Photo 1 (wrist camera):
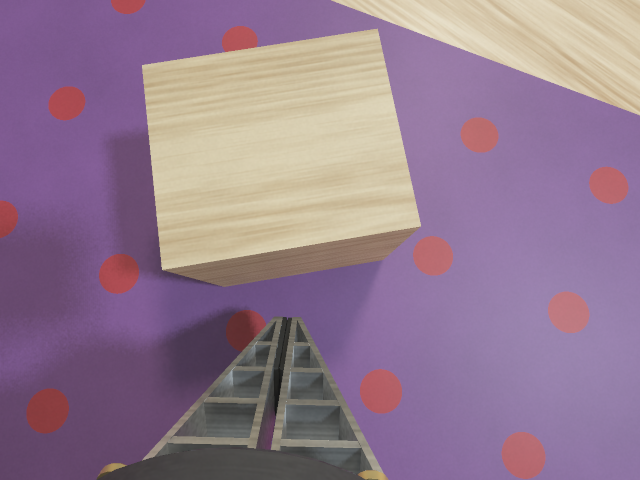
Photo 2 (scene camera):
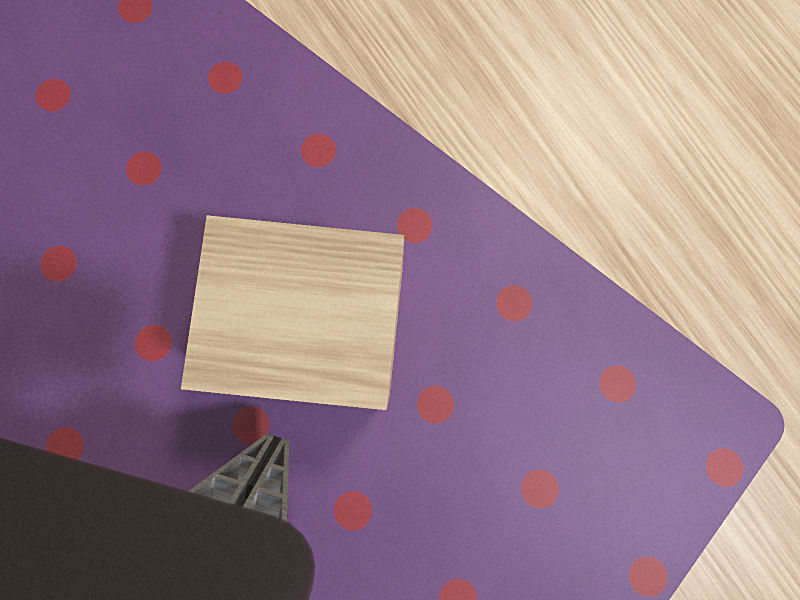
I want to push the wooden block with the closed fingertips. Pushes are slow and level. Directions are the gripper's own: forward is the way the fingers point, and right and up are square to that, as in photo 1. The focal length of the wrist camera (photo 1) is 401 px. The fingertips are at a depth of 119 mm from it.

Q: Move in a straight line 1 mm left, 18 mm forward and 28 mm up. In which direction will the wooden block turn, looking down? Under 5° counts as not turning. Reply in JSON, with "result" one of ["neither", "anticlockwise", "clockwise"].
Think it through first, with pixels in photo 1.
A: The push goes from (287, 338) to (288, 228).
In photo 1, it goes mostly up.
The center of mass is at (286, 182).
The push's line passes through the center of mass.
Pushing up, through the center of mass, slides it with almost no turn.
Answer: {"result": "neither"}

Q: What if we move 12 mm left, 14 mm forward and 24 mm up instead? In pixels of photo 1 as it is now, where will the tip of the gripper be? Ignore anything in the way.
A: (252, 243)

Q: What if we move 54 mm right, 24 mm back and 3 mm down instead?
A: (504, 414)

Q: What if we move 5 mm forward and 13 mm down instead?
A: (289, 362)

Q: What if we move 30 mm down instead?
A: (289, 416)
